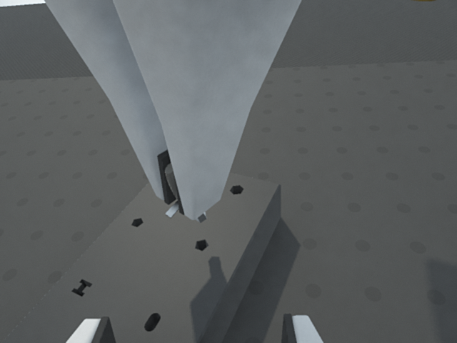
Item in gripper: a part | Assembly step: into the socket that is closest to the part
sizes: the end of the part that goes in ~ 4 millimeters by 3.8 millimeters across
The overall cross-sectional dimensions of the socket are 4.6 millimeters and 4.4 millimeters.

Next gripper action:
Tilt the part's rear end 9° right and 11° farther from the camera, pivoting on its leading end. Twist it 15° counterclockwise, as seen from its rear end. Shift the part 2.2 mm left and 2.4 mm closer to the camera. Then slide it straight in.
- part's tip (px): (201, 217)
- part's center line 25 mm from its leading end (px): (176, 175)
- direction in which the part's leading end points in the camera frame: [0.20, 0.57, 0.80]
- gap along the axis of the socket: 10.9 mm
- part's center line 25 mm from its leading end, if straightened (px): (187, 158)
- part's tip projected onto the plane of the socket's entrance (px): (206, 238)
